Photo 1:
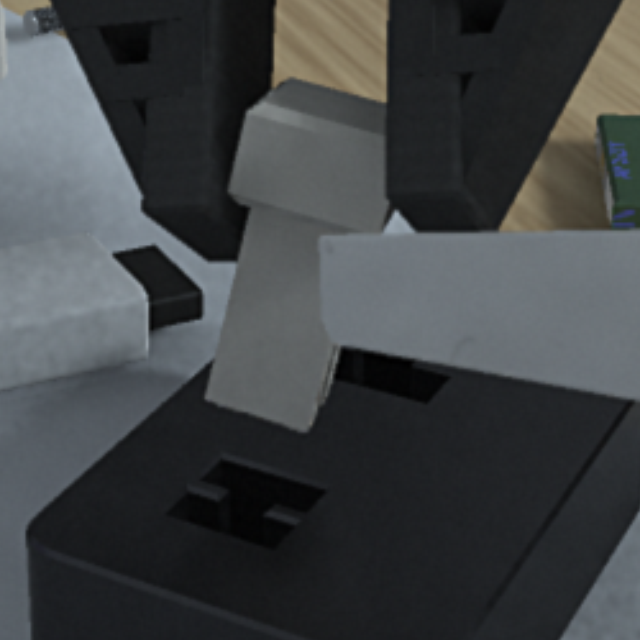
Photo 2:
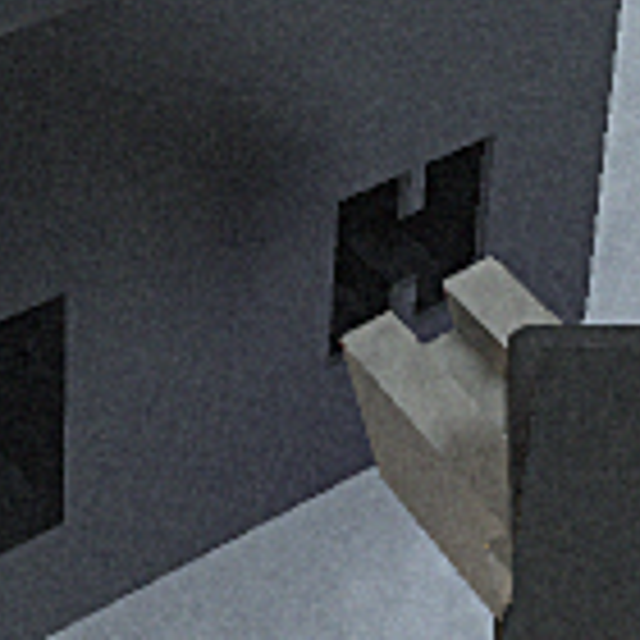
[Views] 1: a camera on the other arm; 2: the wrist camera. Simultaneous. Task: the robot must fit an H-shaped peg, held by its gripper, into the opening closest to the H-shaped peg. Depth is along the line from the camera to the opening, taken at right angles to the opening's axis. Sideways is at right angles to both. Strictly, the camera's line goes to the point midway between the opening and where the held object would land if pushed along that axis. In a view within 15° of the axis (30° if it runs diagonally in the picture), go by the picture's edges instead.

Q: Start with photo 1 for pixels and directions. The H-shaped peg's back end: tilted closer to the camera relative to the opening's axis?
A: no
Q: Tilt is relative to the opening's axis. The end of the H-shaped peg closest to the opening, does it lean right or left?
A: It leans left.
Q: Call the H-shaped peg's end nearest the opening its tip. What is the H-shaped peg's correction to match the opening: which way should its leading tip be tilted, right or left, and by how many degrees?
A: Right, 12 degrees
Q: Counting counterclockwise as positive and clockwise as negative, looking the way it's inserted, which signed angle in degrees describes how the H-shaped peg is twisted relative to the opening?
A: 14°
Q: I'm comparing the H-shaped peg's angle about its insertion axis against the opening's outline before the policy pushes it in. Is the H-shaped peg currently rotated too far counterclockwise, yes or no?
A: Yes.
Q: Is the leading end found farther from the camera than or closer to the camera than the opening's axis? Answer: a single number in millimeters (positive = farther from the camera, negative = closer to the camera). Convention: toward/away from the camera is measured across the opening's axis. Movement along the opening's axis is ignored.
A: 4.5
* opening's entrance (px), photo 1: [246, 498]
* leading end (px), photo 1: [266, 400]
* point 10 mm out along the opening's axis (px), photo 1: [246, 403]
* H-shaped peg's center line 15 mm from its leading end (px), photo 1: [304, 248]
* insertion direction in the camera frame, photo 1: [0.03, 0.92, 0.40]
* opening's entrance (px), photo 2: [412, 250]
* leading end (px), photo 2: [432, 363]
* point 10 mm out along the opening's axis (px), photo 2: [525, 346]
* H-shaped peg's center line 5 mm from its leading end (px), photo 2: [477, 411]
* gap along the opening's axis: 7.7 mm
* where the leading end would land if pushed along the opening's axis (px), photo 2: [347, 286]
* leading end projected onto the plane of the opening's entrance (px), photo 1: [265, 472]
